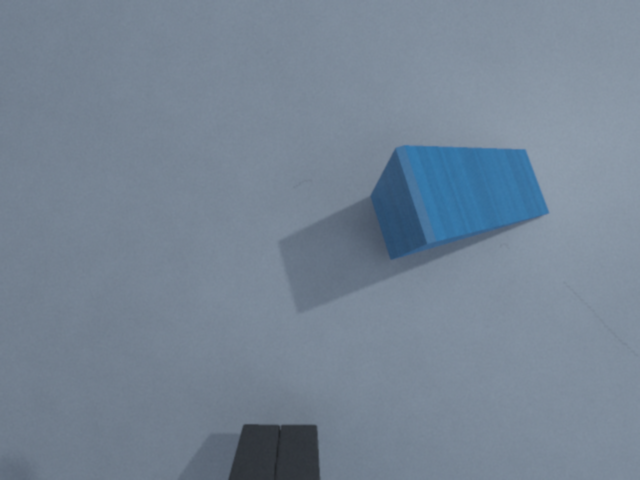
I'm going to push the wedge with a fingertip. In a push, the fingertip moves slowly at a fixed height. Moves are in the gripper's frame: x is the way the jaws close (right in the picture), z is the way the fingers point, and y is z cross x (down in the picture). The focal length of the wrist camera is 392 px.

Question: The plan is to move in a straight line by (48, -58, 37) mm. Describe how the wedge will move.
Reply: It slides, and turns clockwise by about 20° (seen from above).
